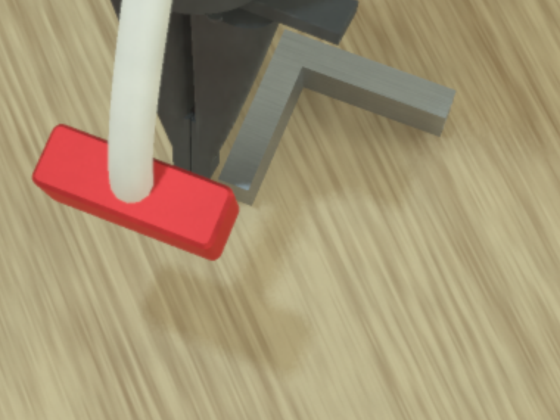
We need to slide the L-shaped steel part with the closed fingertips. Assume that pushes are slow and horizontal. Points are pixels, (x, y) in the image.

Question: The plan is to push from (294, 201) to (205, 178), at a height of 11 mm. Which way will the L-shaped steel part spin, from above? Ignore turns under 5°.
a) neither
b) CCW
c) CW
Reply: c
